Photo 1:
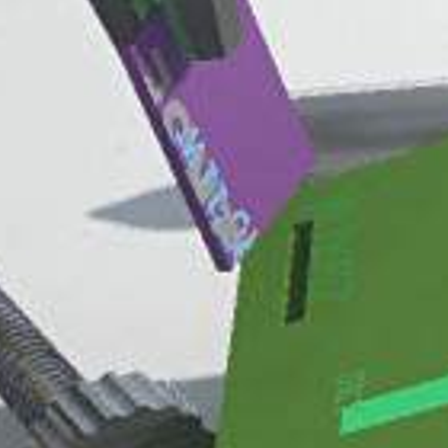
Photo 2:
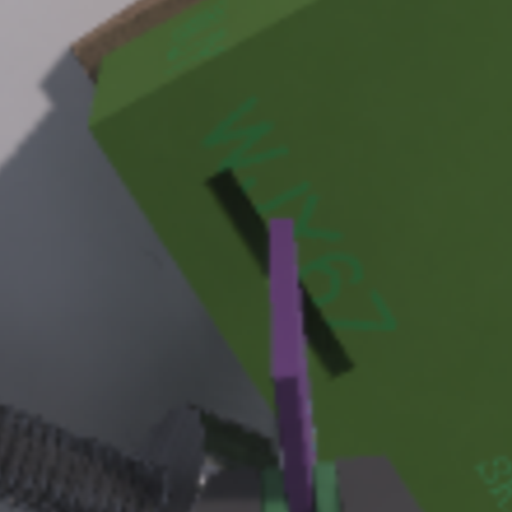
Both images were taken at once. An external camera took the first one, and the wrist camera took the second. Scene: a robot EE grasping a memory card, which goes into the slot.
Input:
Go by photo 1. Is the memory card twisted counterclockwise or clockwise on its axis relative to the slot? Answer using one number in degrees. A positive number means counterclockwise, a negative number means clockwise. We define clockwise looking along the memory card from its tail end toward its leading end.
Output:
-25
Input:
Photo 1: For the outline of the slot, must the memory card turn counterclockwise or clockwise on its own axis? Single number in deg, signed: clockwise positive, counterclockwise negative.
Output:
-25
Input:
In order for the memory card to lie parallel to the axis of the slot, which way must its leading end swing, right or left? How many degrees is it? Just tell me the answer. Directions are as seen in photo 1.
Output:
0°
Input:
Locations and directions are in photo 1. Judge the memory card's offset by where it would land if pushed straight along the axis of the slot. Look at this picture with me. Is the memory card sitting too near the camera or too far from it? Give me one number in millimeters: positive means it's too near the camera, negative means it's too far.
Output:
+2 mm
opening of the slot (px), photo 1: (297, 270)
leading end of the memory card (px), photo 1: (269, 216)
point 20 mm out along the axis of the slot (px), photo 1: (238, 137)
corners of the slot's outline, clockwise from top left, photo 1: (291, 225), (313, 218), (304, 319), (280, 326)
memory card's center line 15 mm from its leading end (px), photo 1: (223, 114)
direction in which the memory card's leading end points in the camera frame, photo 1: [0.38, 0.82, 0.42]
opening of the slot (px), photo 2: (280, 276)
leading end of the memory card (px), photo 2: (292, 334)
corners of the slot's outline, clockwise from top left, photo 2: (202, 181), (229, 166), (356, 367), (329, 381)
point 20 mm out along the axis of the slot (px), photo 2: (283, 368)
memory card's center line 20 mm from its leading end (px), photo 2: (296, 437)
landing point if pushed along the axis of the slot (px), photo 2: (290, 292)
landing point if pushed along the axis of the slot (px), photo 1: (296, 279)
